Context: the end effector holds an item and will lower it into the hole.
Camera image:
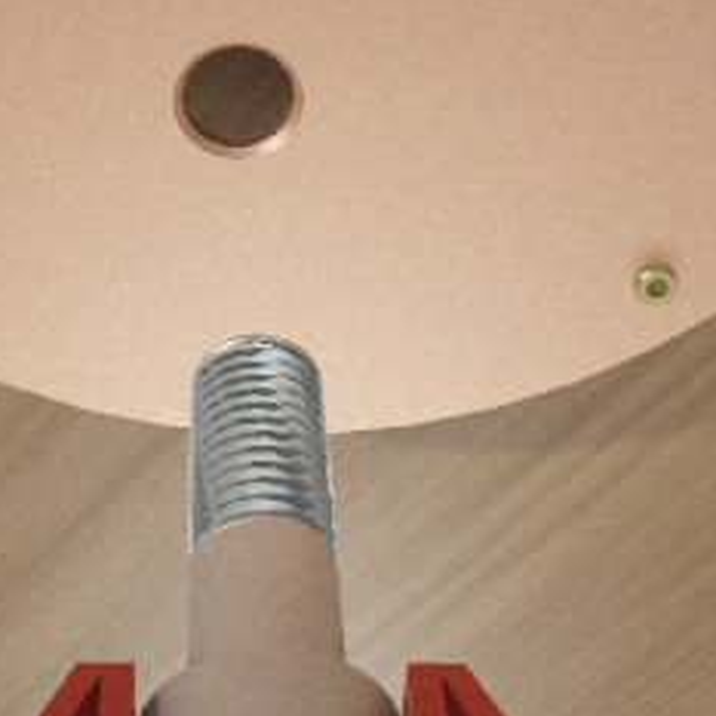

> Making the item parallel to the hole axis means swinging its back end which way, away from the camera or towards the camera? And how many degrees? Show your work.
Tip at (257, 384)
30 mm back along its center line: (267, 687)
If it were straight, that would be at (267, 687)
The difference has a component of 0.0 px towards the camera
At about 11.44 px/mm, that's 0.0 / 11.44 = 0.0 mm
Its back end leans asin(0.0 / 30) = 0° that way
=> 0°
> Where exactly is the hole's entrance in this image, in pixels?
(238, 101)
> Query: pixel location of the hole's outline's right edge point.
(295, 100)
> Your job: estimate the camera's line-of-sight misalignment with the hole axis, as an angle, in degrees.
28°
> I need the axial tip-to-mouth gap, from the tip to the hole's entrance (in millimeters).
44.3 mm
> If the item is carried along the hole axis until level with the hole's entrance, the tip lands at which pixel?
(247, 104)
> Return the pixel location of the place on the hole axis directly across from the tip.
(244, 380)
